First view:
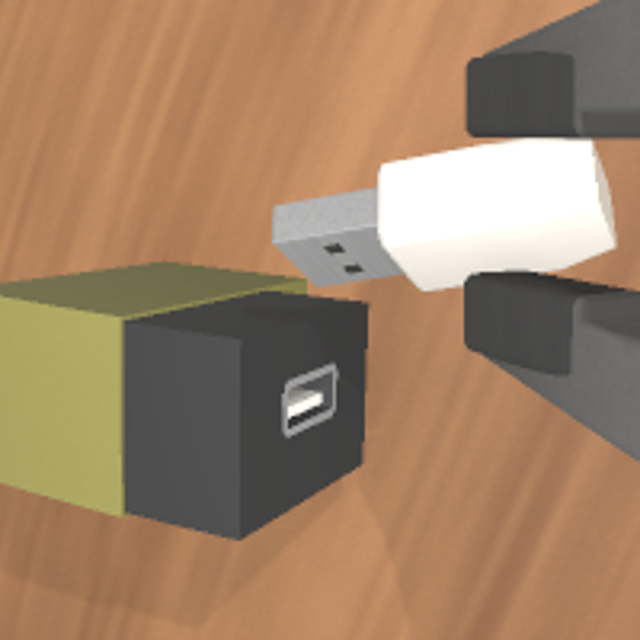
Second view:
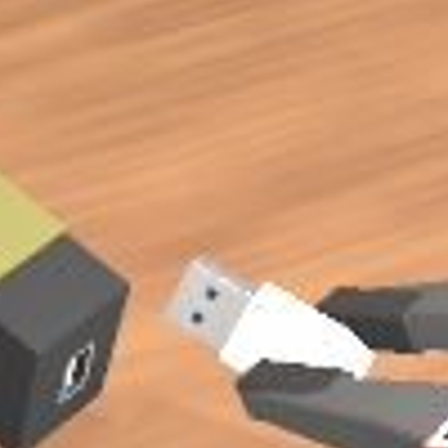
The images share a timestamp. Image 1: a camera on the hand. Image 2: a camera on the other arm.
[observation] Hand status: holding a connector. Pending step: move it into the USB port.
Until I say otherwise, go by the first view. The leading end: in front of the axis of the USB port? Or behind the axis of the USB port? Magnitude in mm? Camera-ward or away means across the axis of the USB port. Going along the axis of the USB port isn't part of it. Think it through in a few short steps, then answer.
The first view: leading end at (295,248), USB port at (311,399)
The second view: leading end at (179,284), USB port at (76,372)
Let g be the gap along the axis, d the offset away from the first view's camera, and s the offset downward in the first view
s ≈ -16.8 mm
In the first view it looks -4.1 mm out along the axis: 0.9 g + 0.43 d + 0.03 s = -4.1
In the second view it looks -23.4 mm across the axis (down is positive): 0.67 d + 0.74 s = -23.4
Solving: g = 3.8 mm, d = -16.4 mm
Final answer: in front, 16.4 mm
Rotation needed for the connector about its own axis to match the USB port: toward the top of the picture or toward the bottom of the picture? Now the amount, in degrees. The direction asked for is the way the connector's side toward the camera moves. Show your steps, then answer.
Across its leading end, its midline runs from (294,267) to (295,229)
Matched to the USB port, that would run from (298,269) to (291,227)
So it's rolled about 28° toward the top of the picture
Final answer: down, 28°
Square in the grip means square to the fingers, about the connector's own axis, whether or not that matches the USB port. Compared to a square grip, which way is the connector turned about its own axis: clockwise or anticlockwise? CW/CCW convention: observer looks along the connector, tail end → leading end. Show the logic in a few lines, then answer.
Across its leading end, its midline runs from (294,267) to (295,229)
Square in the fingers, that would run from (299,269) to (291,227)
So it's rolled about 30° clockwise
Final answer: clockwise
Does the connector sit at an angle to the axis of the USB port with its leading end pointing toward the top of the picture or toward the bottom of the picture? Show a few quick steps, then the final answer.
Leading end at (295,248)
30 mm back along its center line: (569,200)
If it were straight, that would be at (568,274)
The difference has a component of 75.0 px toward the top of the picture
At about 9.96 px/mm, that's 75.0 / 9.96 = 7.5 mm
Its tail end leans asin(7.5 / 30) = 14° that way, so its leading end points toward the bottom of the picture
Final answer: down
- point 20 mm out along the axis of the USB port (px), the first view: (466,421)
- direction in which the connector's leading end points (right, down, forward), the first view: [-0.97, 0.18, 0.15]
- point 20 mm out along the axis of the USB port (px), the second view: (161,445)
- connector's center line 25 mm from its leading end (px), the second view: (307,360)
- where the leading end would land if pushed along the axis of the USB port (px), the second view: (163,272)
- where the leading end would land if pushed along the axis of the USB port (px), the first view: (265,245)
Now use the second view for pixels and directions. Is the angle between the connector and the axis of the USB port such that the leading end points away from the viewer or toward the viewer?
toward
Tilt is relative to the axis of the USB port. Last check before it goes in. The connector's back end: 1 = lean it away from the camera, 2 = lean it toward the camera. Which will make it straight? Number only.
2
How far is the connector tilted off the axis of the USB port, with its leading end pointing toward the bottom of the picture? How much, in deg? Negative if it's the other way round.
+8
